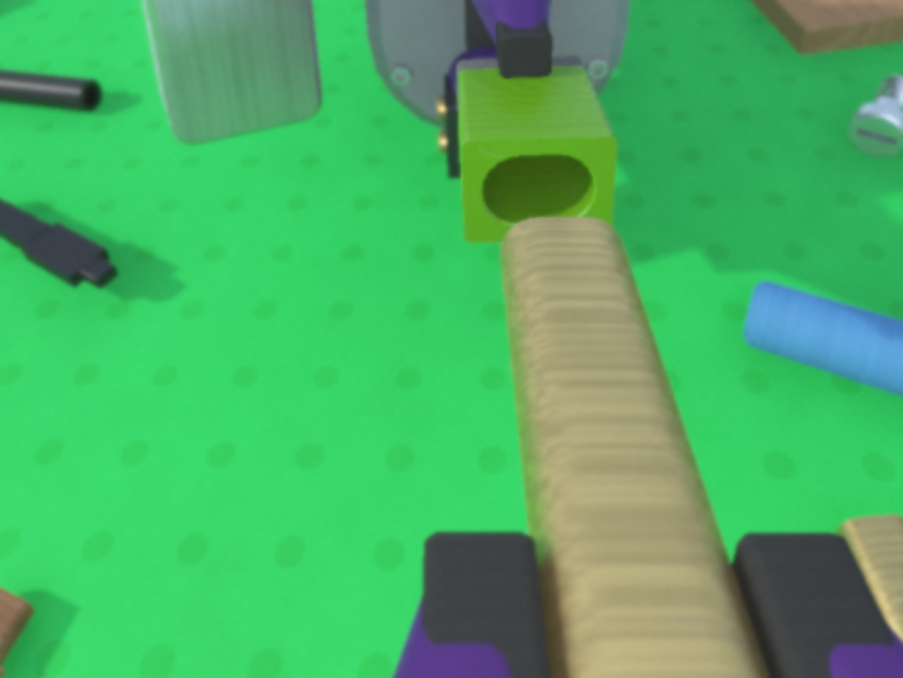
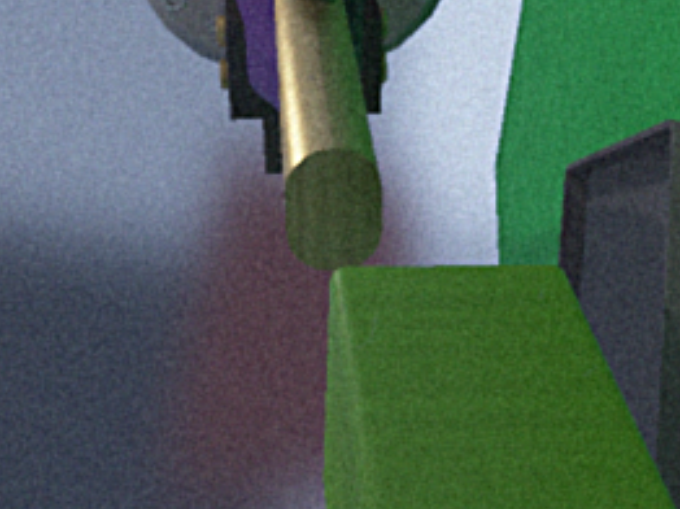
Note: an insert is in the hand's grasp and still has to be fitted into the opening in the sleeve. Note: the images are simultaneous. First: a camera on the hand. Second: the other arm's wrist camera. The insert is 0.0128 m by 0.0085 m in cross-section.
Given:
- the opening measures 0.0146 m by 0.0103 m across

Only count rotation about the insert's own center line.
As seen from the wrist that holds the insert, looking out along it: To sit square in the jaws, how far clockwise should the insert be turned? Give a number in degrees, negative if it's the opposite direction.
0
